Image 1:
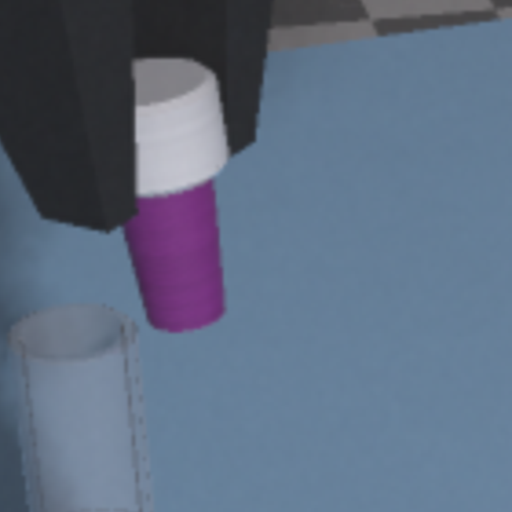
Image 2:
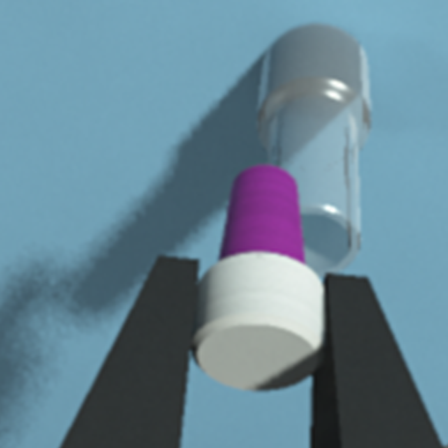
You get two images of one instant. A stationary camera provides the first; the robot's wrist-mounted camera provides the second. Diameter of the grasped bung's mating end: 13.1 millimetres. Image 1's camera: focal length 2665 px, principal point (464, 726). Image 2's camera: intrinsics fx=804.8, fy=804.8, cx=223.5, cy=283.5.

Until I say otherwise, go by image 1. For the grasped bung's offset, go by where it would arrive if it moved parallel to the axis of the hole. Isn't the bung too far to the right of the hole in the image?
Yes
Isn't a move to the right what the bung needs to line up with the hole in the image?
No
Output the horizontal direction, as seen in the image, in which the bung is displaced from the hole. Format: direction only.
right
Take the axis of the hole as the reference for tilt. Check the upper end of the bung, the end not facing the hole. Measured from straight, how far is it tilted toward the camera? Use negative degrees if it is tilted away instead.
-1.8°
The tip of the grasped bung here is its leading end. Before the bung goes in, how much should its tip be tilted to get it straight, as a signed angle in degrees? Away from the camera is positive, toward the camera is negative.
+1.8°
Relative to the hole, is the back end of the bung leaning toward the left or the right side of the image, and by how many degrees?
Toward the left side, 5.1 degrees
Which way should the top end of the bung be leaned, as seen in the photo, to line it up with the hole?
Right
